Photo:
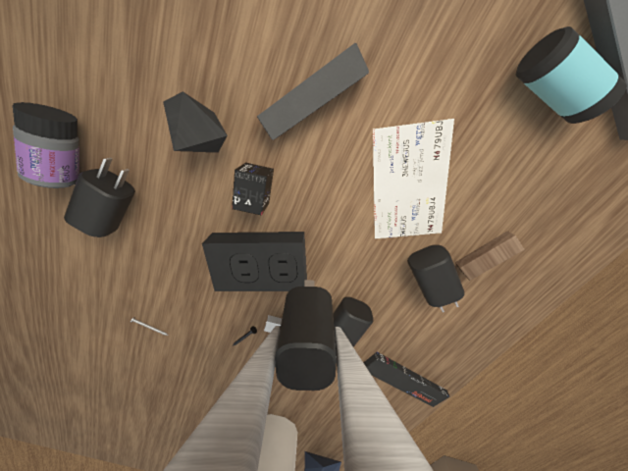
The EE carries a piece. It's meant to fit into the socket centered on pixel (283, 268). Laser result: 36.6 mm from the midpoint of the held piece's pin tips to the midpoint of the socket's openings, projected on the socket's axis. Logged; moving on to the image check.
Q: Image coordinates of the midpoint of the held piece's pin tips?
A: (309, 288)
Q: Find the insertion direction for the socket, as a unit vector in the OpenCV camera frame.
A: [0.04, -0.45, 0.89]
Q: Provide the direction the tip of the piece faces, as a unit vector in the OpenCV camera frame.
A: [0.02, -0.42, 0.91]
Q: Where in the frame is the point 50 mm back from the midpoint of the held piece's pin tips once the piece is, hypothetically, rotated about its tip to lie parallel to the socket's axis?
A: (303, 353)
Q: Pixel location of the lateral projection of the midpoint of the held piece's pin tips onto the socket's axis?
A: (274, 298)
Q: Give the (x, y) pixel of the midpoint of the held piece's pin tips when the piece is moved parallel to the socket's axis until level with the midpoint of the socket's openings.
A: (312, 259)
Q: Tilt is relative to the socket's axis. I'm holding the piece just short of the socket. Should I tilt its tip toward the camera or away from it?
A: Toward the camera.
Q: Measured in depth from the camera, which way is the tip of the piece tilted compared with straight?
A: Away from the camera
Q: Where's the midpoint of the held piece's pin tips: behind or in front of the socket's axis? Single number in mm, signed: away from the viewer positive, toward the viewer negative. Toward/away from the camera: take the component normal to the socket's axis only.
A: -13.4
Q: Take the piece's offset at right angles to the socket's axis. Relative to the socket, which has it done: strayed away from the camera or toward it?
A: toward
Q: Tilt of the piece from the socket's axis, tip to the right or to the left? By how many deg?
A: Left, 1°
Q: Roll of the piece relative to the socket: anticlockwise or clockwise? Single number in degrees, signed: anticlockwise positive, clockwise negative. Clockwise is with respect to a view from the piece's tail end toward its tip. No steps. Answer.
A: -3
